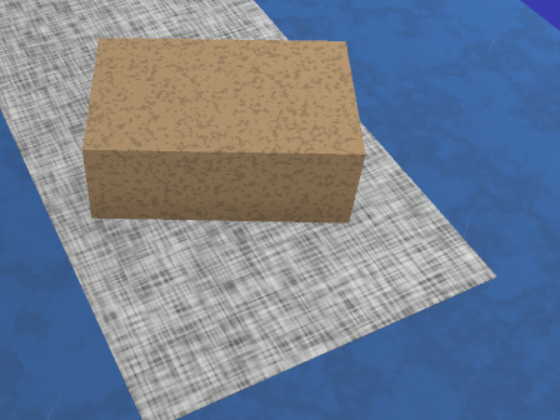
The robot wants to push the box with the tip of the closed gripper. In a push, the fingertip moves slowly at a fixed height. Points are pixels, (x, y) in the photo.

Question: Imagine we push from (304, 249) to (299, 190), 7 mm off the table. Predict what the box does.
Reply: It slides, and turns counterclockwise by about 10° (seen from above).

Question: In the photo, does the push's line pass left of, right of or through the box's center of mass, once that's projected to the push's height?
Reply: Right of it

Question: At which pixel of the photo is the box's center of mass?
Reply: (220, 128)

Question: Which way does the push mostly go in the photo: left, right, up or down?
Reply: up
